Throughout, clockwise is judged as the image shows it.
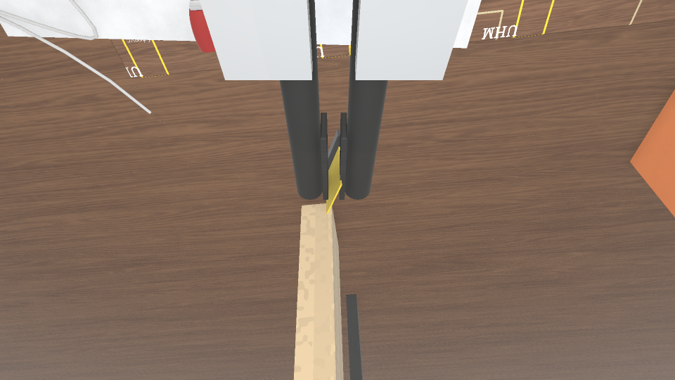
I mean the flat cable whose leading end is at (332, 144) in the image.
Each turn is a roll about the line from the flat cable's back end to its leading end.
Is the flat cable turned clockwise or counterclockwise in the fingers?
clockwise
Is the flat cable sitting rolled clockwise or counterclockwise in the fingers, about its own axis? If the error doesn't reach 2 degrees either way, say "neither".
clockwise
